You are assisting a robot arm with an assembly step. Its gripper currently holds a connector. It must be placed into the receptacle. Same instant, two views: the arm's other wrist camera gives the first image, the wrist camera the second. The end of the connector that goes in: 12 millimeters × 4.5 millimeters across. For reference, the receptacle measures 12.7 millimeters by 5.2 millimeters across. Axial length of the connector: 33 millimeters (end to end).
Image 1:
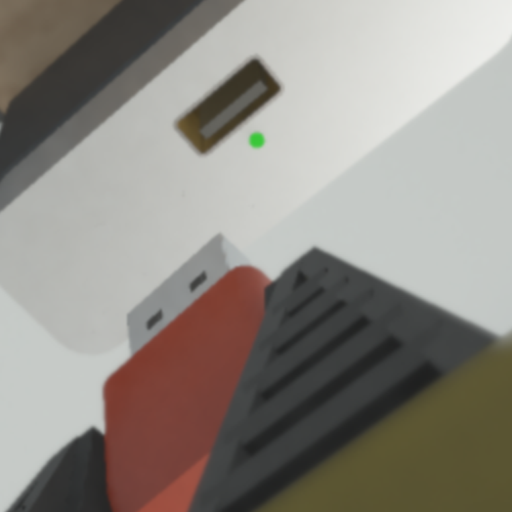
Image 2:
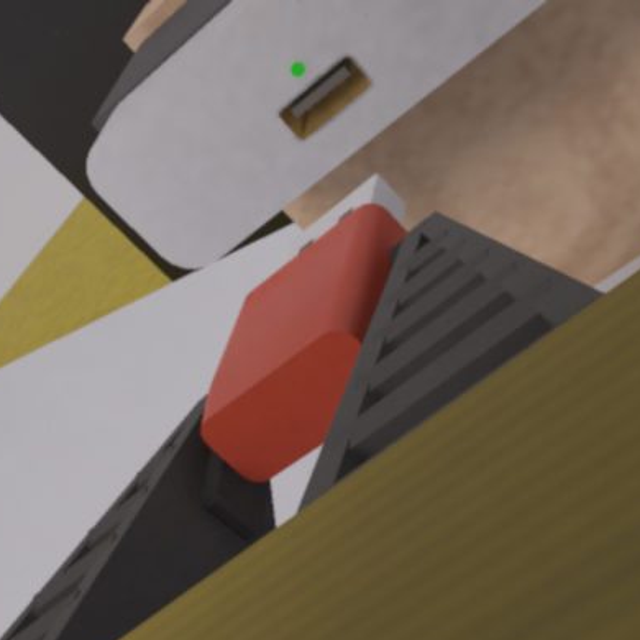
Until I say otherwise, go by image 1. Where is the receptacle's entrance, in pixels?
(228, 106)
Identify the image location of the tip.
(188, 288)
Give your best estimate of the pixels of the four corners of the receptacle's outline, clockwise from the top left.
(174, 124), (255, 55), (283, 89), (202, 155)
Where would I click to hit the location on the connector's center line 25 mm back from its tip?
(215, 433)
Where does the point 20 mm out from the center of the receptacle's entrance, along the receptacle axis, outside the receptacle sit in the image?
(232, 167)
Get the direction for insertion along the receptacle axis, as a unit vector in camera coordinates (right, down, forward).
[-0.01, -0.55, 0.83]
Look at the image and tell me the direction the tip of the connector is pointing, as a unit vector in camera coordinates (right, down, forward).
[-0.10, -0.55, 0.83]
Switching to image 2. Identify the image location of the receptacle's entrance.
(324, 99)
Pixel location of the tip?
(347, 222)
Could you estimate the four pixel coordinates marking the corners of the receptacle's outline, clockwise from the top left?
(276, 114), (347, 54), (372, 84), (301, 142)
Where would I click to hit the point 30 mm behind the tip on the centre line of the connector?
(302, 385)
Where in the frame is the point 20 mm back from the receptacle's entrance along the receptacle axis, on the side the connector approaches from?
(315, 155)
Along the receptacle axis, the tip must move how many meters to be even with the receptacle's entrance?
0.044 m
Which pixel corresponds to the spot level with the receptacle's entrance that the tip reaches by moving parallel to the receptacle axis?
(359, 81)
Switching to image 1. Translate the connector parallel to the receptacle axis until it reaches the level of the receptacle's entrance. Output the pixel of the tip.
(189, 127)
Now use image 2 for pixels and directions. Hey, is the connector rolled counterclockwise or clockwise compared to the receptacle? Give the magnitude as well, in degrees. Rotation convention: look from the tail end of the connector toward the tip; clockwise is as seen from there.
counterclockwise, 2.1°
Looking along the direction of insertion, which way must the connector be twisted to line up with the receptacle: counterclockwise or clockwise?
clockwise
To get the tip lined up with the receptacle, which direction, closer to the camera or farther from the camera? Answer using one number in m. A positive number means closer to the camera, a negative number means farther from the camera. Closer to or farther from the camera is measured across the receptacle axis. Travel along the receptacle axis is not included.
-0.003
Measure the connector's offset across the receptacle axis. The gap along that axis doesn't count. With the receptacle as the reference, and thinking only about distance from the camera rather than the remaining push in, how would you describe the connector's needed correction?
Further from the camera
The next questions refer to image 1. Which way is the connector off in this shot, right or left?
It's off to the left.
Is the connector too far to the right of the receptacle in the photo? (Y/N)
N
